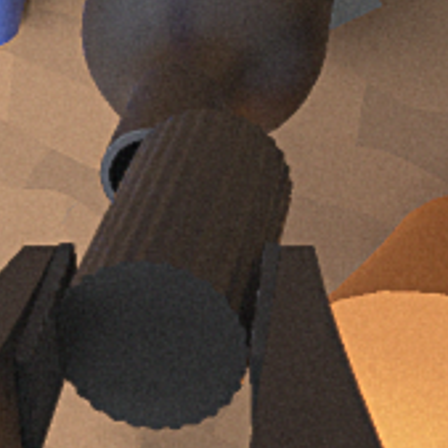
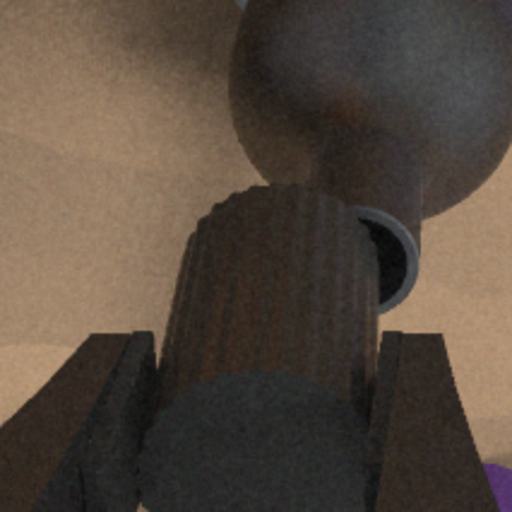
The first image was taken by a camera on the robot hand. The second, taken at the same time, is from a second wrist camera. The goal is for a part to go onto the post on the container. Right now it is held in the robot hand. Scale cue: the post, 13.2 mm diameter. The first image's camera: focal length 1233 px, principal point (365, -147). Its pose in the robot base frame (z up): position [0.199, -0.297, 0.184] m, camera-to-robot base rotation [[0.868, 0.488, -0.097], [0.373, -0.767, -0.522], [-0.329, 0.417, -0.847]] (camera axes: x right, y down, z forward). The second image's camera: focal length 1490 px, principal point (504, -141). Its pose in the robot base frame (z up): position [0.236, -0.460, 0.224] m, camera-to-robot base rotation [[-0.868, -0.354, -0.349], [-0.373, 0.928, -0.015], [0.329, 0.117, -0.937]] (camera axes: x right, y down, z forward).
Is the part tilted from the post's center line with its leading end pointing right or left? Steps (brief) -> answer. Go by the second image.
Leading end at (280, 269)
30 mm back along its center line: (259, 468)
If it were straight, that would be at (239, 468)
The difference has a component of 19.2 px right
At about 12.08 px/mm, that's 19.2 / 12.08 = 1.6 mm
Its rear end leans asin(1.6 / 30) = 3° that way, so its leading end points left
Answer: left
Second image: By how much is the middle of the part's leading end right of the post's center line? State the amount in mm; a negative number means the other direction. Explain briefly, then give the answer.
Leading end at (280, 269), post at (355, 264)
Gap along the axis ≈ 0.7 mm
Pushed straight on, it lands at (281, 266)
Its miss has a component of 72.8 px left
Scale that way ≈ 9.74 px/mm
Offset = 72.8 / 9.74 = 7.5 mm
Answer: -7.5
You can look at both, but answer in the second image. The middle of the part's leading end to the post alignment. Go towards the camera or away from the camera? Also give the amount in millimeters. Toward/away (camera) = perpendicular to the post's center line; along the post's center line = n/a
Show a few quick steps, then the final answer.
The second image: leading end at (280, 269), post at (355, 264)
The first image: leading end at (212, 181), post at (152, 177)
Let g be the gap along the axis, d the offset away from the second image's camera, and s the offset to the right in the second image
s ≈ -7.5 mm
In the second image it looks 1.3 mm out along the axis: 0.53 g + 0.85 d + 0.04 s = 1.3
In the first image it looks -1.9 mm out along the axis: 0.55 g - 0.82 d + 0.15 s = -1.9
Solving: g = 0.7 mm, d = 1.4 mm
Answer: 1.4 mm towards
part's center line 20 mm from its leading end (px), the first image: (174, 281)
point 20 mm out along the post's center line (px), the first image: (116, 277)
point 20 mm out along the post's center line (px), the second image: (340, 386)
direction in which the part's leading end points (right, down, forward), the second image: [-0.08, -0.29, 0.95]
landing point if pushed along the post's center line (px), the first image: (213, 178)
